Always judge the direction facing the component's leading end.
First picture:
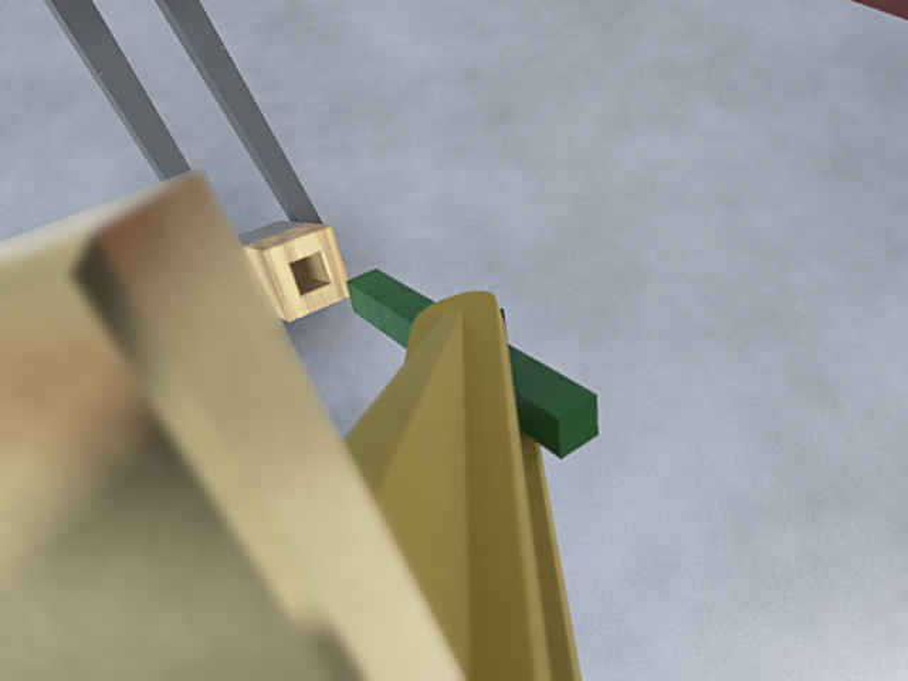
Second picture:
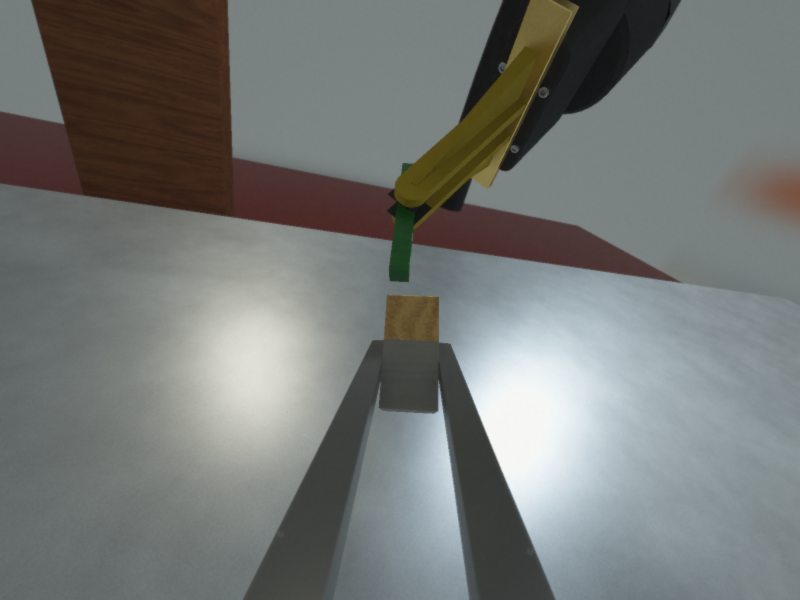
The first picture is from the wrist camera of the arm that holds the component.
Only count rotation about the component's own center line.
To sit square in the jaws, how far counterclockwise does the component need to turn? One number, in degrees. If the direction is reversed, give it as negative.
-6
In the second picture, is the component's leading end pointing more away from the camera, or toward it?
toward
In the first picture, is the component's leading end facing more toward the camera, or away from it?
away
